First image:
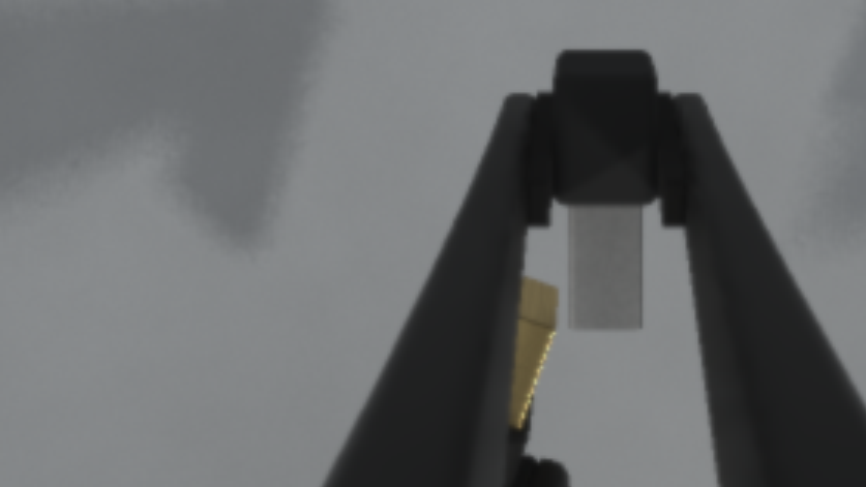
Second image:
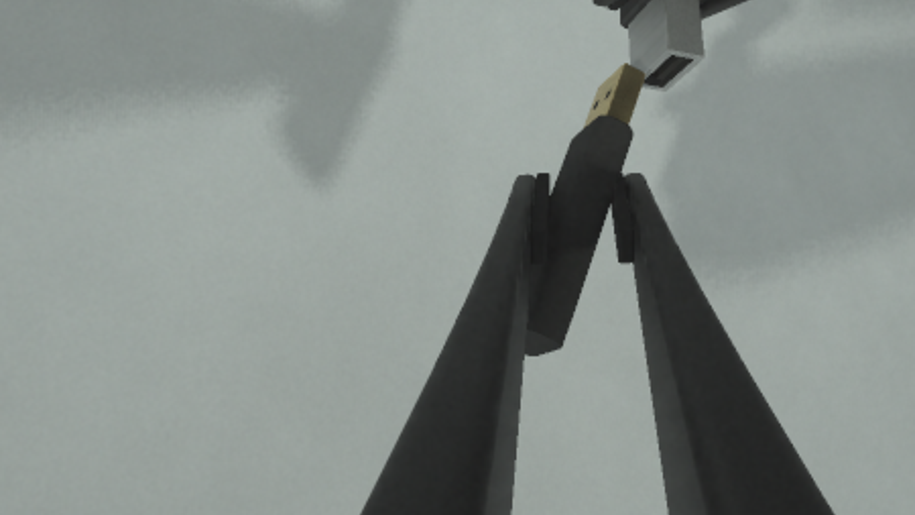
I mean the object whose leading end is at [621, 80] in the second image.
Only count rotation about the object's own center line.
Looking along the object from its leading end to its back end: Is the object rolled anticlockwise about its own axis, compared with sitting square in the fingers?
yes

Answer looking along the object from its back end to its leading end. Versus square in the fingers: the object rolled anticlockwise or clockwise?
clockwise

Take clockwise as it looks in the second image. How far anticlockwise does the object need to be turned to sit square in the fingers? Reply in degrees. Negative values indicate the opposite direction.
+24

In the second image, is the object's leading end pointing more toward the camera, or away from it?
away
